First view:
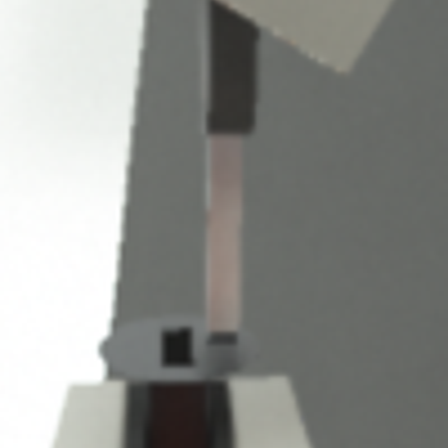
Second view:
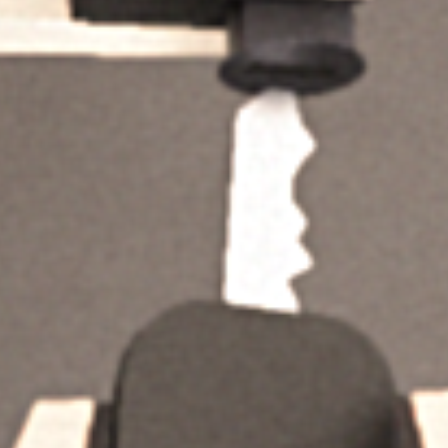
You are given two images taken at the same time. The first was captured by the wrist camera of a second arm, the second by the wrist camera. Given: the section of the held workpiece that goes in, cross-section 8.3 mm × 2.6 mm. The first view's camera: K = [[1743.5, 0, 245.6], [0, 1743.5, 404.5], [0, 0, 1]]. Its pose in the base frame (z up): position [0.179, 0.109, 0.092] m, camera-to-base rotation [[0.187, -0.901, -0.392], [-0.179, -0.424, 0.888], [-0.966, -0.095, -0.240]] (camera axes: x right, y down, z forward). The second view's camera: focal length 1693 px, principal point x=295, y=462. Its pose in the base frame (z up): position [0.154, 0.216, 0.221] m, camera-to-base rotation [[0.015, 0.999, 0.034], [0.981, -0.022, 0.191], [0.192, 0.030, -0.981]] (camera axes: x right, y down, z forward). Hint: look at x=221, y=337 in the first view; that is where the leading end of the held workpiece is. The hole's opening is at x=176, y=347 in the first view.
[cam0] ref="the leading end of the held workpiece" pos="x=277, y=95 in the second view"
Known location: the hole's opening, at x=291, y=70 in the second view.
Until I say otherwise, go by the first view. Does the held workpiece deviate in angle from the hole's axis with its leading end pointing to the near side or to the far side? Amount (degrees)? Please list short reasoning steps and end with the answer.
If it were straight, the held workpiece would be seen about 67° from end-on
It's seen about 61° from end-on
Its back end leans 67 - 61 = 6° to the near side, so its leading end points to the far side
=> Far side, 6 deg
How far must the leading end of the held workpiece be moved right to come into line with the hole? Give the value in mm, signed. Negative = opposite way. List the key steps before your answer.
Leading end at x=221, y=337, hole at x=176, y=347
Gap along the axis ≈ 1.0 mm
Pushed straight in, it lands at x=221, y=348
Its miss has a component of 44.3 px right
Scale that way ≈ 11.45 px/mm
Offset = 44.3 / 11.45 = 3.9 mm
=> -3.9
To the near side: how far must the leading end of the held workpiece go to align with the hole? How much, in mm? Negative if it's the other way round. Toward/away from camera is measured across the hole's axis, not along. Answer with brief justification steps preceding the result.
The first view: leading end at x=221, y=337, hole at x=176, y=347
The second view: leading end at x=277, y=95, hole at x=291, y=70
Let g be the gap along the axis, d the offset away from the first view's camera, and s the offset to the right in the first view
s ≈ 3.9 mm
In the first view it looks 0.9 mm out along the axis: 0.92 g + 0.4 d - 0.01 s = 0.9
In the second view it looks -1.5 mm across the axis (right is positive): 0.94 d - 0.35 s = -1.5
Solving: g = 1.1 mm, d = -0.1 mm
=> -0.1
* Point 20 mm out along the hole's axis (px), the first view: x=172, y=125
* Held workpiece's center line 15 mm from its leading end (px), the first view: x=223, y=179
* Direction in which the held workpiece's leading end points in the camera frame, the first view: [-0.02, 0.85, 0.53]
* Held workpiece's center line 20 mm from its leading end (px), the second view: x=265, y=294
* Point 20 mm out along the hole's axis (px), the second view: x=302, y=273
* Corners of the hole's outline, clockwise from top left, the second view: x=253, y=60, x=339, y=67, x=329, y=79, x=244, y=72
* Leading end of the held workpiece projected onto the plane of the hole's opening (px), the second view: x=277, y=85
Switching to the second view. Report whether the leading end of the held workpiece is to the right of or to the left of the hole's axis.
Left
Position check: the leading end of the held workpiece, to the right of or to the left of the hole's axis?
Left
